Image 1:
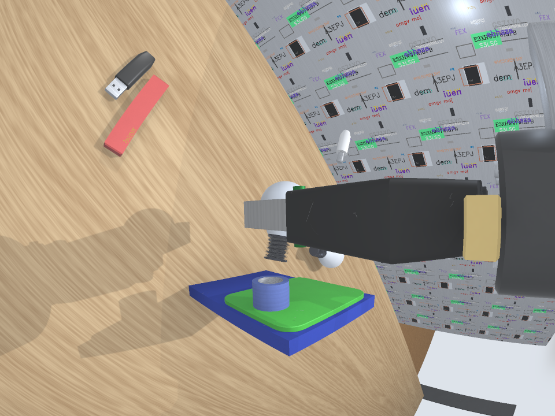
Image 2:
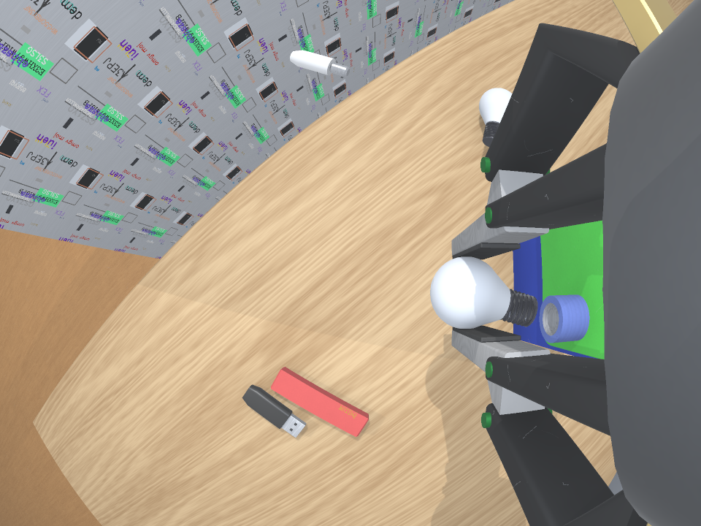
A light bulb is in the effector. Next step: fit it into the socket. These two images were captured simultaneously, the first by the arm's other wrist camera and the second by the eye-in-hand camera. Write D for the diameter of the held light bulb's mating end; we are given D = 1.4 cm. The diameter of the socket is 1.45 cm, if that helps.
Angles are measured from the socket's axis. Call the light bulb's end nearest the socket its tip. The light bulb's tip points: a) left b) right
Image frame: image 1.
a

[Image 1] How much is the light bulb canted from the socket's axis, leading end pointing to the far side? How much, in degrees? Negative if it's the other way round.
-10

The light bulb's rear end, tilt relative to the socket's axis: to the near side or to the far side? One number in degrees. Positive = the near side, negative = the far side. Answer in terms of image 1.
-10

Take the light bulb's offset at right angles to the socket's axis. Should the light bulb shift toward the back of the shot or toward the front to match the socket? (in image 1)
Toward the front
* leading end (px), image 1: (275, 260)
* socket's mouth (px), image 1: (270, 280)
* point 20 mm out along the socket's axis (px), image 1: (269, 245)
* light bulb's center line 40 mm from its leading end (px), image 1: (287, 192)
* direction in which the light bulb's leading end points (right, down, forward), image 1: [-0.18, 0.97, -0.16]
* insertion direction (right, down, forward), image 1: [0.03, 1.00, 0.02]
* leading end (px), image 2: (530, 311)
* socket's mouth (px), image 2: (550, 319)
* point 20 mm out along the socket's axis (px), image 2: (511, 321)
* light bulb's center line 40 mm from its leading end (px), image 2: (446, 287)
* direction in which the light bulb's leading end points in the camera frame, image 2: [0.96, 0.27, -0.08]
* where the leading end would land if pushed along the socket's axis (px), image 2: (550, 310)
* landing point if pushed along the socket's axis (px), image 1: (275, 279)
